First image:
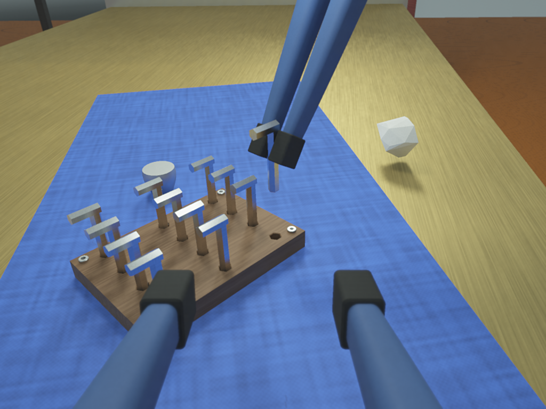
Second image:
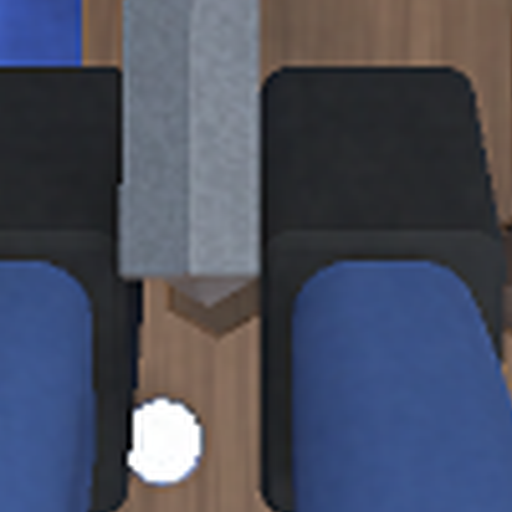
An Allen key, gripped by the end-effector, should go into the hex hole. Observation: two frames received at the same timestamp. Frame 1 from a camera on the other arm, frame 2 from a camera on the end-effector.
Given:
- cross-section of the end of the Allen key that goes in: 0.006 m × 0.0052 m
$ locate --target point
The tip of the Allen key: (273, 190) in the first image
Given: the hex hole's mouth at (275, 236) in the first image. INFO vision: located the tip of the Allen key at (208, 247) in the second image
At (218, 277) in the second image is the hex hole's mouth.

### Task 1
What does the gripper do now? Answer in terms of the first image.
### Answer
It's lined up and straight, so push it straight in.
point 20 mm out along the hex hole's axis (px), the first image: (274, 206)
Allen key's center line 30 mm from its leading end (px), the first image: (271, 137)
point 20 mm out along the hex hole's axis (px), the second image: (212, 261)
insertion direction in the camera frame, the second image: [0.00, 0.27, 0.96]
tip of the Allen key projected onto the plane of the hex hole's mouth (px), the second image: (216, 273)
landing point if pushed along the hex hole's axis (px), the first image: (275, 236)
